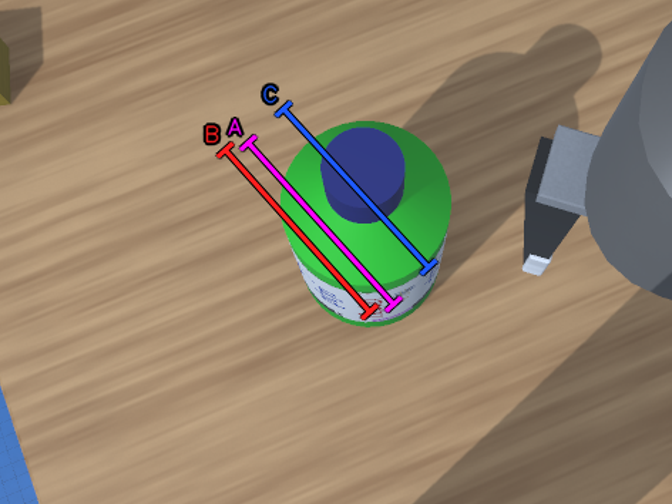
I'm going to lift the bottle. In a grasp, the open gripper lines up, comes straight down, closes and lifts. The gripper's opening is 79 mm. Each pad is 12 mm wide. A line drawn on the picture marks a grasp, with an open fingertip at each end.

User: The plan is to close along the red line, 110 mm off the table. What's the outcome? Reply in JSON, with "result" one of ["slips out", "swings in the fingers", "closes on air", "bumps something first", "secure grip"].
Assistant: {"result": "closes on air"}
